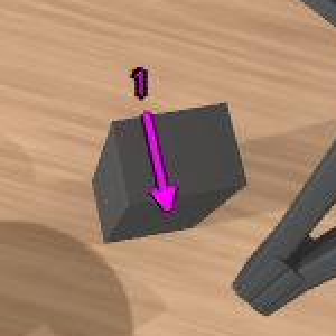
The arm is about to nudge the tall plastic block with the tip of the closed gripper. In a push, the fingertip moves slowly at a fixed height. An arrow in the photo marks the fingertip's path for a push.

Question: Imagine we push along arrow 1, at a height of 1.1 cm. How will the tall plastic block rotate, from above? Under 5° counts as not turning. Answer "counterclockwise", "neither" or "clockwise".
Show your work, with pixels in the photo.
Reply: The push goes from (146, 115) to (167, 207).
In the photo, it goes mostly down.
The center of mass is at (157, 182). Projected to the push's height, it's at (145, 199).
The push's line passes right of the center of mass.
Pushing down, right of the center of mass, turns it clockwise.
Answer: clockwise
